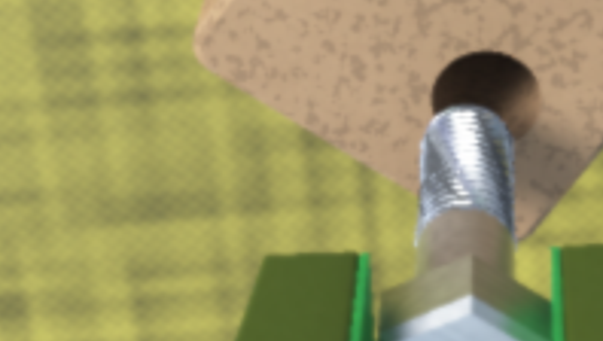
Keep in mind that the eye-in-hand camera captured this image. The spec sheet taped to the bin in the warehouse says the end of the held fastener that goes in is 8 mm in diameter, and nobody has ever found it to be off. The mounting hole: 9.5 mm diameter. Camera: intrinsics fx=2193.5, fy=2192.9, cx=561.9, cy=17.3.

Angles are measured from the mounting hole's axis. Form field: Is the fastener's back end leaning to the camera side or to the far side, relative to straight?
The back end leans 2° to the camera side.
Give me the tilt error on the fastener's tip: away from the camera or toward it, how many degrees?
Away from the camera, 2°
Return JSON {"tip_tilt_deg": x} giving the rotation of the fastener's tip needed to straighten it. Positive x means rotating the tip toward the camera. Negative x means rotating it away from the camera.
{"tip_tilt_deg": 2}
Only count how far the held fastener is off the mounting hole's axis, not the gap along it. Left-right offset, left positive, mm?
1.6 mm
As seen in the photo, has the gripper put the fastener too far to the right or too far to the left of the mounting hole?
It has put it too far to the left.
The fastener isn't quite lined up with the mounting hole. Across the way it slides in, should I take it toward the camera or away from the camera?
toward
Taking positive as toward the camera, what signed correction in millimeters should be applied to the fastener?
+3.4 mm
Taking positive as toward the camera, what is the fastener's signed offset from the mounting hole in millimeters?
-3.4 mm
